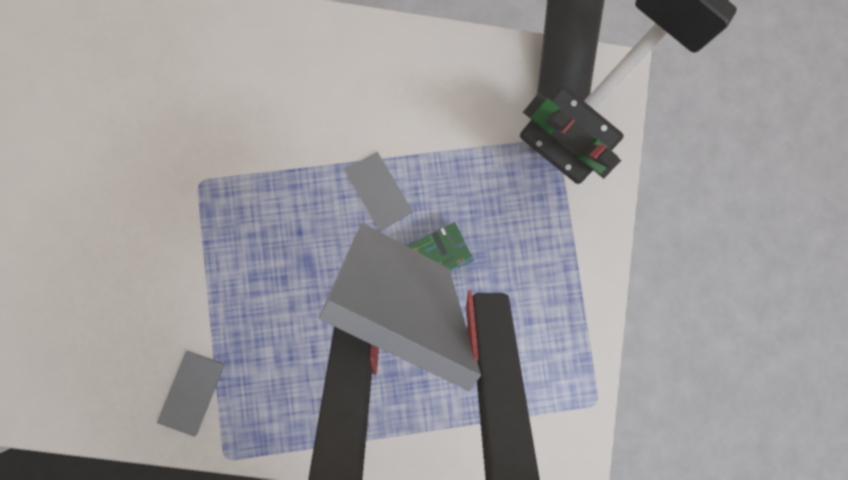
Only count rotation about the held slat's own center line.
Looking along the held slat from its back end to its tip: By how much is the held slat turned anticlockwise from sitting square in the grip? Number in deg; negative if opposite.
-30.0
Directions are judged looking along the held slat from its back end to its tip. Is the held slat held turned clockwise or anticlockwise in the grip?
Clockwise
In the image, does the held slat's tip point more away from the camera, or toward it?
Away
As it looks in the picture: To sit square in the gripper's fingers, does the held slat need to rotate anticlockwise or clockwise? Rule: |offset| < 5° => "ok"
Anticlockwise
